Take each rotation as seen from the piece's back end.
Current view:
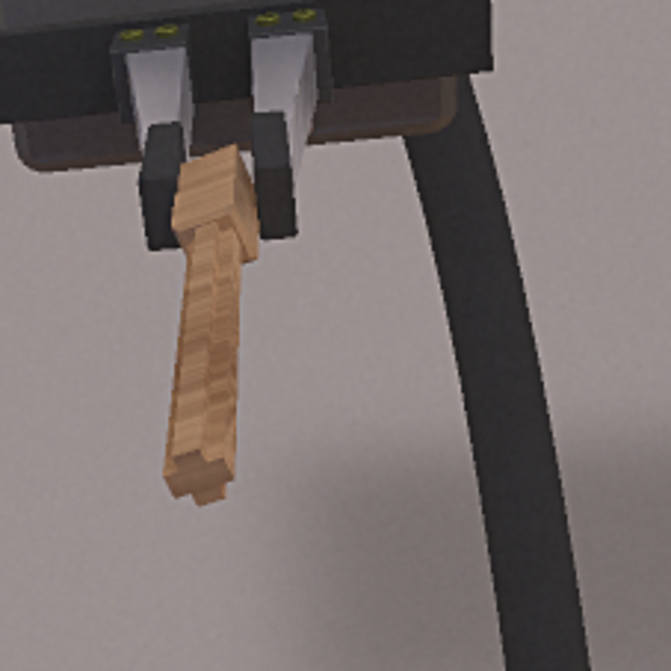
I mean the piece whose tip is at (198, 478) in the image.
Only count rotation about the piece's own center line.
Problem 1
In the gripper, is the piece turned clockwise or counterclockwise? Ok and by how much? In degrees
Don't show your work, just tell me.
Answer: Clockwise, 17°
